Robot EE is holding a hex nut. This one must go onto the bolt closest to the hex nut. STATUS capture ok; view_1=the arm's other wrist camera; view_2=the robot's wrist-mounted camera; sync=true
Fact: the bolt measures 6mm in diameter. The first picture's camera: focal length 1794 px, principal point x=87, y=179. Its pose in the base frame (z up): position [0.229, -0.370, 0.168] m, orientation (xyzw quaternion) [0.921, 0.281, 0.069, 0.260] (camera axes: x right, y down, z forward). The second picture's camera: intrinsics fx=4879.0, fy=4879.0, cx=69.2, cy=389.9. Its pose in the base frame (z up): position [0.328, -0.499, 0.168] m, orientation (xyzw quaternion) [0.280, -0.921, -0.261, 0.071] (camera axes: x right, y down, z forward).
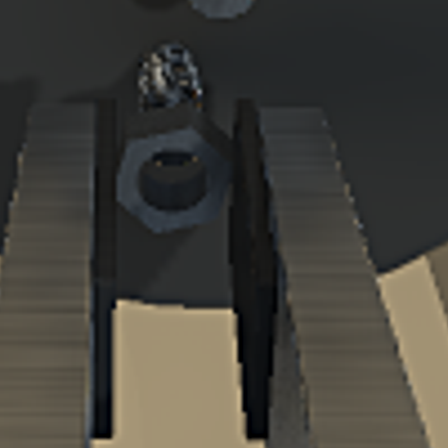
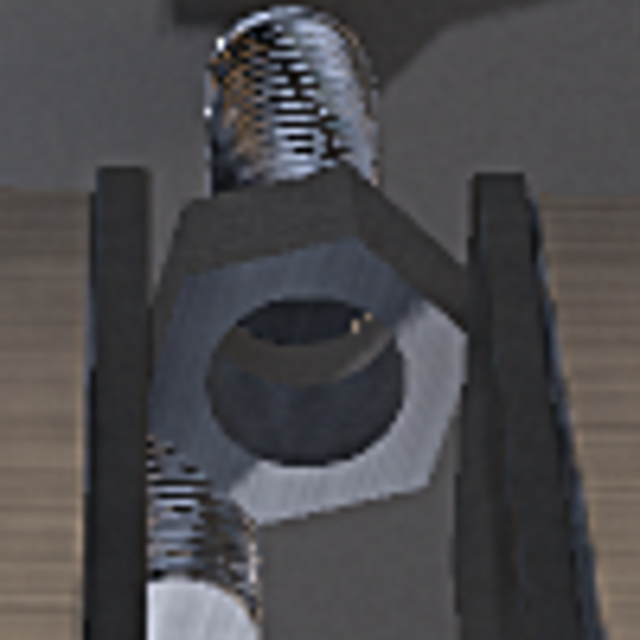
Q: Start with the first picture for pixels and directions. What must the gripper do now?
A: It's lined up and straight, so guide it straight on.
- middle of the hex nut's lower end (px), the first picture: x=171, y=151
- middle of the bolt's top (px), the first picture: x=171, y=140
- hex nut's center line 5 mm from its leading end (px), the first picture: x=173, y=180
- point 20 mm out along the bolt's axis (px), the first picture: x=177, y=263
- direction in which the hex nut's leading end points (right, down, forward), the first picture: [0.02, -0.52, 0.86]
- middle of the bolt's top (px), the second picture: x=299, y=274
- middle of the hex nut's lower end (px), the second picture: x=302, y=302
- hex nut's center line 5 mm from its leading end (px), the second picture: x=306, y=381
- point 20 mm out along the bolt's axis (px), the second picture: x=316, y=611
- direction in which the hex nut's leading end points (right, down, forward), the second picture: [0.01, -0.52, 0.85]
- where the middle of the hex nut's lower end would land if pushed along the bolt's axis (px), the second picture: x=300, y=272
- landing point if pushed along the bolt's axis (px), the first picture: x=171, y=140
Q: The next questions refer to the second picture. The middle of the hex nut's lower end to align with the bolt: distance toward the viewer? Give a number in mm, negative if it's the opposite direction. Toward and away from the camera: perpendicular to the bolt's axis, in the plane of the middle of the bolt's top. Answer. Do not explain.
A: -0.1
